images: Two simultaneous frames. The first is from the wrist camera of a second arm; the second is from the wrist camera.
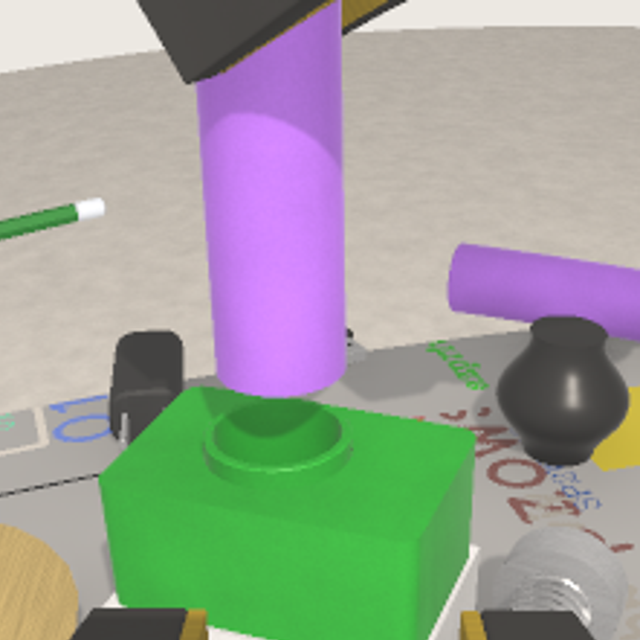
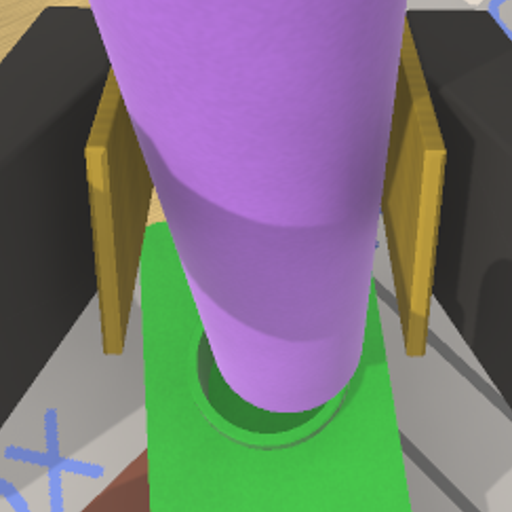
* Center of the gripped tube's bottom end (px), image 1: (281, 366)
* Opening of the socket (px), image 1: (277, 431)
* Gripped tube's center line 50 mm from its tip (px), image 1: (271, 134)
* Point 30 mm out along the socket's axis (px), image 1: (270, 301)
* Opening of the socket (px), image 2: (268, 358)
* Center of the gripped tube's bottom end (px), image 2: (287, 334)
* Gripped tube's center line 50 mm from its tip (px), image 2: (276, 230)
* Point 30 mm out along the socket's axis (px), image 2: (260, 310)
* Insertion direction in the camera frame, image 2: [0.04, 0.50, 0.87]
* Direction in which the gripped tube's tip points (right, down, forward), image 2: [0.04, 0.50, 0.87]
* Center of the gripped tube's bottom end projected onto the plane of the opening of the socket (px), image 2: (289, 354)
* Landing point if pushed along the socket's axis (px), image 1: (283, 422)

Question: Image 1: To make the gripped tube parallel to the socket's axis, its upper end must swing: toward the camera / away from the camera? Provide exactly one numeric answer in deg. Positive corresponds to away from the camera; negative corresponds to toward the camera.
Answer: 0.0

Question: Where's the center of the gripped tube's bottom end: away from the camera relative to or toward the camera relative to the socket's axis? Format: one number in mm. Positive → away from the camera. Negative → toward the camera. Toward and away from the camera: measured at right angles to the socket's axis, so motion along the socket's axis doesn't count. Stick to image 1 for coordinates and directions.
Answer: 4

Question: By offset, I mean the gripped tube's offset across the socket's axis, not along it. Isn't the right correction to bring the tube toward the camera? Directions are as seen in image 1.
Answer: Yes

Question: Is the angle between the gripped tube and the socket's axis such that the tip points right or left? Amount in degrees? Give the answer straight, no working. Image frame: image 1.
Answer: 0.0°
